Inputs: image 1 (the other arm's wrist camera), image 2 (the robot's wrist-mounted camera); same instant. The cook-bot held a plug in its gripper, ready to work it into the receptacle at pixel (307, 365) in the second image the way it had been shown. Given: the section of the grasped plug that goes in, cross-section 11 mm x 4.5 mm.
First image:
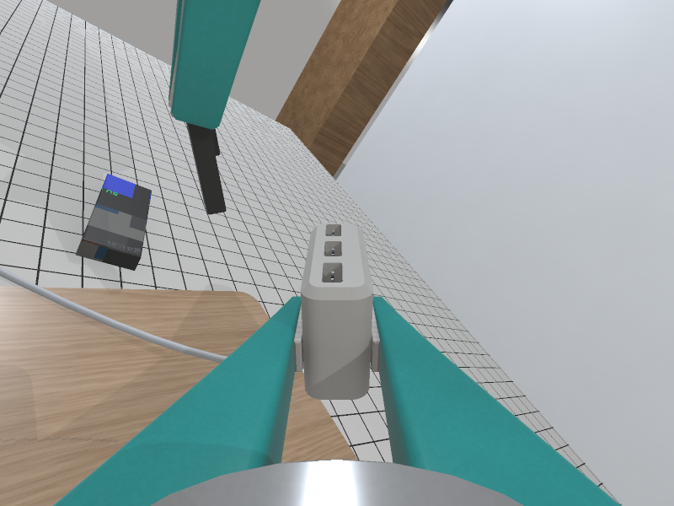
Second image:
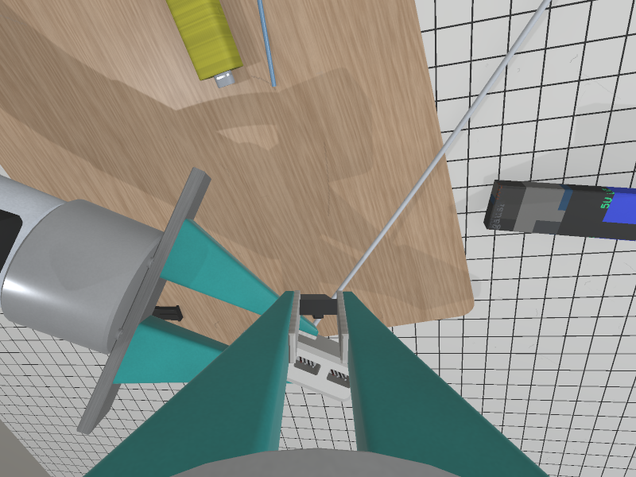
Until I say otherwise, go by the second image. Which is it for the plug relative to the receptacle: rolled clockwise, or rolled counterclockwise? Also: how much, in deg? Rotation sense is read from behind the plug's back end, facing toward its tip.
22 degrees counterclockwise
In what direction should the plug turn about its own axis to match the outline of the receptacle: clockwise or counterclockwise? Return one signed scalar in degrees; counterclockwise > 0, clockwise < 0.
-22
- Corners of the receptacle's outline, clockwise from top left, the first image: (324, 241), (341, 241), (341, 256), (323, 256)
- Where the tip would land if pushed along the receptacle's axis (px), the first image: (222, 264)
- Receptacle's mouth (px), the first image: (333, 248)
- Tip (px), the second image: (312, 299)
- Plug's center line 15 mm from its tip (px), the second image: (315, 303)
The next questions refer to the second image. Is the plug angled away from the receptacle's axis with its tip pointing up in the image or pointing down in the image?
Down
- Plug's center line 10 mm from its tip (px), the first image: (206, 168)
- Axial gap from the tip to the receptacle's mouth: 16.1 mm
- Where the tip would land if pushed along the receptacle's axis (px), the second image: (310, 293)
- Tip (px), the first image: (215, 207)
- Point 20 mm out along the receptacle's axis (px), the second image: (310, 383)
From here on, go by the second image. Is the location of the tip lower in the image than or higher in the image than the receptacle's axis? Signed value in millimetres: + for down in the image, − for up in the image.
-32.2
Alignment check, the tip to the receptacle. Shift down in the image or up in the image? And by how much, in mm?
32.2 mm down
